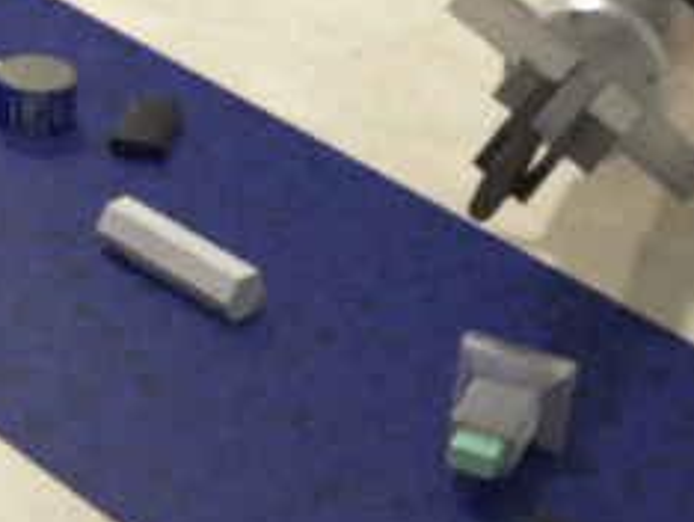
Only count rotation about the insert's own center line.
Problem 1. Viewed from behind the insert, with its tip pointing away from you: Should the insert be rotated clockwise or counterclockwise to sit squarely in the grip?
counterclockwise
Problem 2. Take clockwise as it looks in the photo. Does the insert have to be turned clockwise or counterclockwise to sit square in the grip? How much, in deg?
11.4° clockwise
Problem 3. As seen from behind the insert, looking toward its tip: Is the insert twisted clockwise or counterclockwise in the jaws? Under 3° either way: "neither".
clockwise
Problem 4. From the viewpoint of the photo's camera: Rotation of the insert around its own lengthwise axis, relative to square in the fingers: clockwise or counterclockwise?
counterclockwise
